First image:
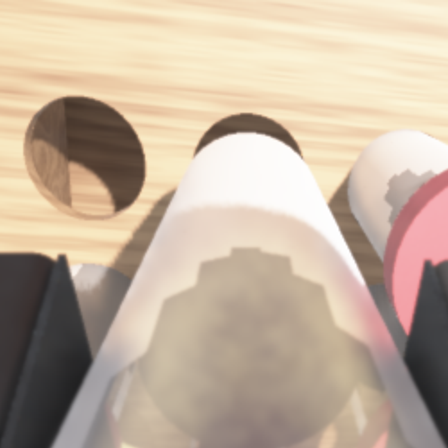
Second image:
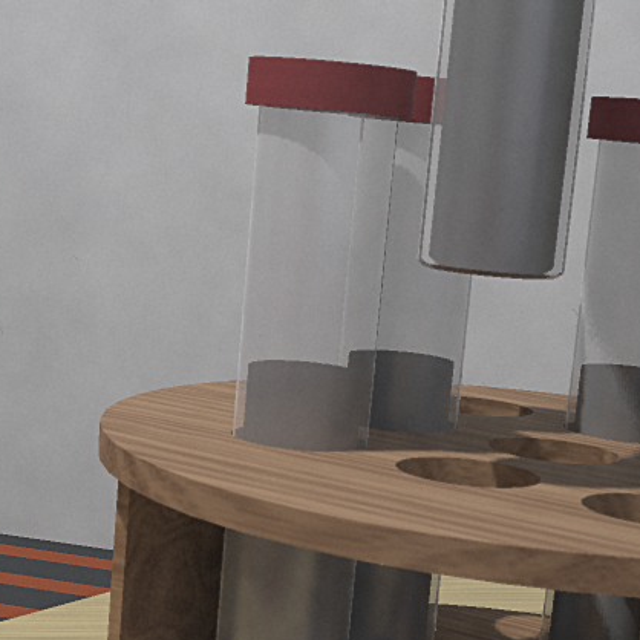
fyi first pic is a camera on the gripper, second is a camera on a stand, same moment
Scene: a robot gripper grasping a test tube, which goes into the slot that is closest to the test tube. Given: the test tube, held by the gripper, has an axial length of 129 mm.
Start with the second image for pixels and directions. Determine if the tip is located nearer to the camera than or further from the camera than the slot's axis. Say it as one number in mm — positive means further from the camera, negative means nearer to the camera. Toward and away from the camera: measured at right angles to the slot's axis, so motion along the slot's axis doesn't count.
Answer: -0.2
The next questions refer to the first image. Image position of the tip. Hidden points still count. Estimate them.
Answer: (249, 207)
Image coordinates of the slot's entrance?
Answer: (249, 175)
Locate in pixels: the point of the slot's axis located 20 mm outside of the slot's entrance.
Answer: (249, 191)
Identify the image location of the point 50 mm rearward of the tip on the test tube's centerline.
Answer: (251, 290)
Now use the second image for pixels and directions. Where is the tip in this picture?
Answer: (489, 271)
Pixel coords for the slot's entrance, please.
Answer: (468, 471)
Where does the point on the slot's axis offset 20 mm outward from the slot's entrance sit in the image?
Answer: (479, 364)
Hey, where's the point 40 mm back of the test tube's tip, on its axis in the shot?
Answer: (514, 43)
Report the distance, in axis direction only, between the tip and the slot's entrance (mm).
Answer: 37.0 mm
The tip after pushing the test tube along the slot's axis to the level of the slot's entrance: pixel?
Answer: (468, 472)
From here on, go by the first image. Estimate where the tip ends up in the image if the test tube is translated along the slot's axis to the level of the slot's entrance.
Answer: (249, 174)
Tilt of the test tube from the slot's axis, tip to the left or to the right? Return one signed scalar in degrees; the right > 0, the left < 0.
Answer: 0
